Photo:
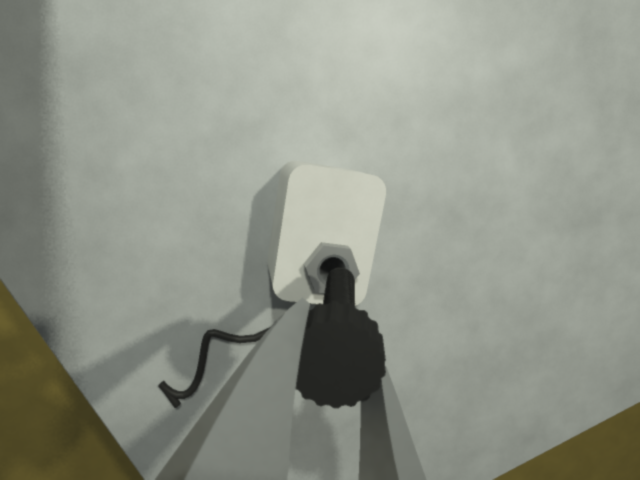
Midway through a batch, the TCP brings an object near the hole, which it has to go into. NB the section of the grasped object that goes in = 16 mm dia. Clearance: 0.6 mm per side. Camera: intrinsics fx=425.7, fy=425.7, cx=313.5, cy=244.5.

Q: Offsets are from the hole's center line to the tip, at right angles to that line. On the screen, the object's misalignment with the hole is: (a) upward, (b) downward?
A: (a) upward
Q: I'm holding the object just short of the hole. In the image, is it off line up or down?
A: up
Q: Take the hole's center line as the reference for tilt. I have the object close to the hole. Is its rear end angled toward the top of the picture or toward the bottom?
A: Bottom
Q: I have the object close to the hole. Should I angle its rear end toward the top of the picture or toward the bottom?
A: Top
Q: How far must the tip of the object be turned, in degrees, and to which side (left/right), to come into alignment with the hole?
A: 15 degrees, left
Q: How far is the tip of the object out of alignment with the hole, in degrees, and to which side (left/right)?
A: 15 degrees, right
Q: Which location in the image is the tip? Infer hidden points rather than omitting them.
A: x=340, y=280
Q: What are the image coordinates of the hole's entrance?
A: x=333, y=270
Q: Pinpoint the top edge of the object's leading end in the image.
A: x=340, y=267
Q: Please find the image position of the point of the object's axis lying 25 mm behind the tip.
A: x=339, y=299
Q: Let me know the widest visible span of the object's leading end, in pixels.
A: 26 px
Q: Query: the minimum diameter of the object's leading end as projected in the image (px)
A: 24 px
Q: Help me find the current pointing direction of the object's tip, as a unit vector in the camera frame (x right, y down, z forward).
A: [0.09, -0.31, 0.95]
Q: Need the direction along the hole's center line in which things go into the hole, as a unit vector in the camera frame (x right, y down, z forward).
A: [-0.17, -0.23, 0.96]
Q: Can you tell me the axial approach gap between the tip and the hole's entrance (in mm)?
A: 33.0 mm
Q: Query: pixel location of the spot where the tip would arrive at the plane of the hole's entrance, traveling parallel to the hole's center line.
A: x=328, y=263
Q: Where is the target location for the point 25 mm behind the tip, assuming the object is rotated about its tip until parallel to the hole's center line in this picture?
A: x=352, y=295
